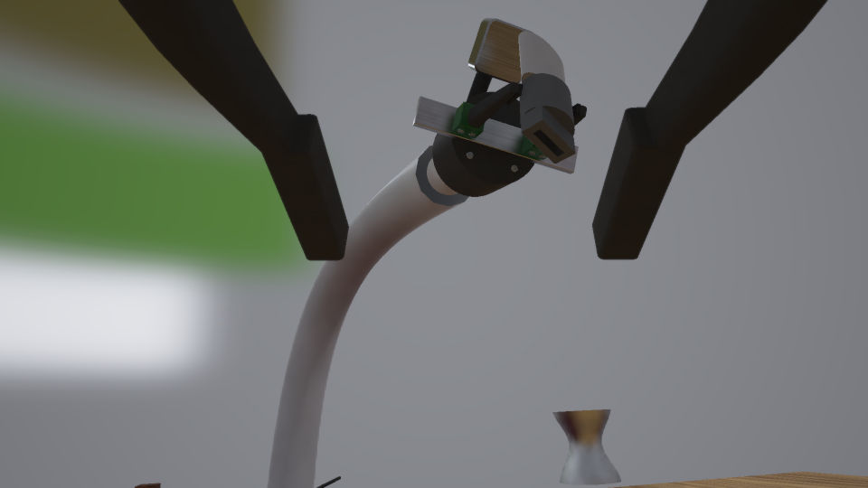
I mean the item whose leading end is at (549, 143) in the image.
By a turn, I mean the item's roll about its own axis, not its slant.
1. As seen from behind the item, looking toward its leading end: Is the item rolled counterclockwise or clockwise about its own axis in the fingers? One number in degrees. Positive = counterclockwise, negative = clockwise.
26.9
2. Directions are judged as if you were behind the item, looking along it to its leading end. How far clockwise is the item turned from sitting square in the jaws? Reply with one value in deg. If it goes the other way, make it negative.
-26.9
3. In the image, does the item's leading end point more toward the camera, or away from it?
toward
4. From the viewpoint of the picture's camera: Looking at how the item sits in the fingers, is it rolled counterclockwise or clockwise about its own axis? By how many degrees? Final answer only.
clockwise, 26.9°
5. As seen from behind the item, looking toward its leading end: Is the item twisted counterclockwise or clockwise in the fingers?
counterclockwise
